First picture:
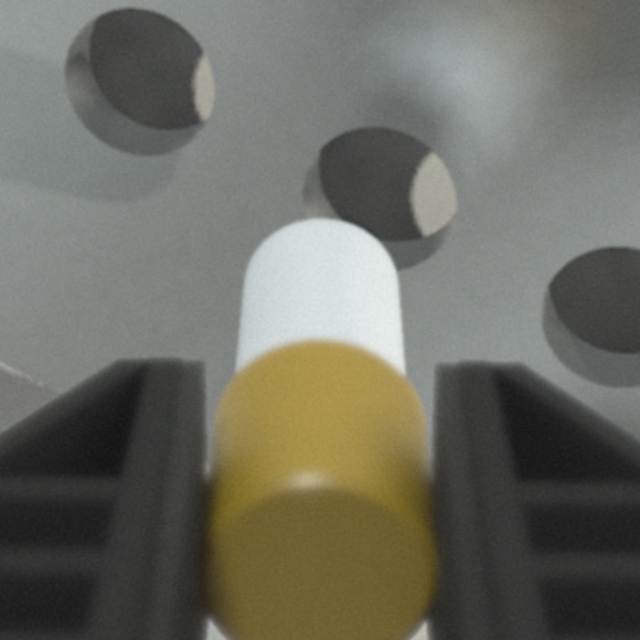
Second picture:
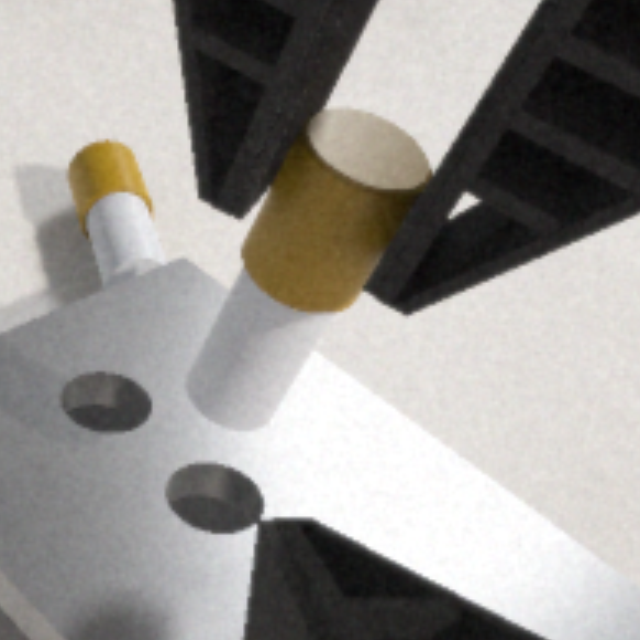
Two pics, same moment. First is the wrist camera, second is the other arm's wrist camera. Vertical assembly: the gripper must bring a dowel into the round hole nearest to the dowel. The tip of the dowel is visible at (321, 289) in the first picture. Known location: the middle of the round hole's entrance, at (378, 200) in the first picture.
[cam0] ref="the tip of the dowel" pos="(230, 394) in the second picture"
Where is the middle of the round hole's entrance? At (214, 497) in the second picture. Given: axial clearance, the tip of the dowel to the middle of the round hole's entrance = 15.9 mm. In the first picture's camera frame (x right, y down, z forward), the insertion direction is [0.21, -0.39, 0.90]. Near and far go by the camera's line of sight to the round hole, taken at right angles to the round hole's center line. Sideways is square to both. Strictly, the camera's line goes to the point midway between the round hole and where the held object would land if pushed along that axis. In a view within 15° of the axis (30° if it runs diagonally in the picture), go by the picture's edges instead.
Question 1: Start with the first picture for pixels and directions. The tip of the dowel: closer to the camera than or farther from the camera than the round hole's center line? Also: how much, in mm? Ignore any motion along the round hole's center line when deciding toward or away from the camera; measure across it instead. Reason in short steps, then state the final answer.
The first picture: tip at (321, 289), round hole at (378, 200)
The second picture: tip at (230, 394), round hole at (214, 497)
Let g be the gap along the axis, d the offset away from the first picture's camera, and s the offset to the right in the first picture
s ≈ -0.9 mm
In the first picture it looks 7.2 mm out along the axis: 0.42 g + 0.91 d + 0.01 s = 7.2
In the second picture it looks 11.5 mm out along the axis: 0.72 g - 0.56 d - 0.42 s = 11.5
Solving: g = 15.9 mm, d = 0.6 mm
Answer: 0.6 mm farther
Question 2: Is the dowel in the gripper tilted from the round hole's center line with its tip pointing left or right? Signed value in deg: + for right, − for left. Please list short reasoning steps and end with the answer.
Tip at (321, 289)
30 mm back along its center line: (318, 534)
If it were straight, that would be at (205, 521)
The difference has a component of 107.9 px right
At about 18.52 px/mm, that's 107.9 / 18.52 = 5.8 mm
Its tail end leans asin(5.8 / 30) = 11° that way, so its tip points left
Answer: -11
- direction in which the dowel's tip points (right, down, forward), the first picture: [0.00, -0.41, 0.91]
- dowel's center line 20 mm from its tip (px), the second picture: (304, 263)
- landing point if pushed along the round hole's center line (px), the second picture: (206, 494)
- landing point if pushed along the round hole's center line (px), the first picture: (364, 201)
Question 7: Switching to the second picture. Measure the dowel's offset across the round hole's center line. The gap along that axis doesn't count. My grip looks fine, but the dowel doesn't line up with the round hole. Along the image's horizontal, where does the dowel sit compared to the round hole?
To the left of it.
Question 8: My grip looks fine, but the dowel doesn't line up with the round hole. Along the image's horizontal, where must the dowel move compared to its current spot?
To the right of it.
